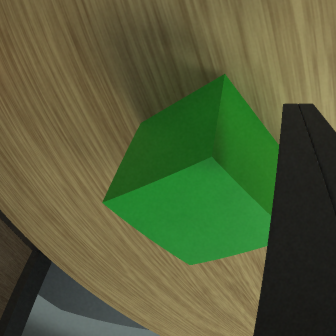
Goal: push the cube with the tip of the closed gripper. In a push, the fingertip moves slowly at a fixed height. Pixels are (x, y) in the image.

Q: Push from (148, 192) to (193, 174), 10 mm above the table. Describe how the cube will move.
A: It slides, and turns counterclockwise by about 10° (seen from above).

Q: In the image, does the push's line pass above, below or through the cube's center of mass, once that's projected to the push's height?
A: Below it

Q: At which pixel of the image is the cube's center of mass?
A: (205, 175)
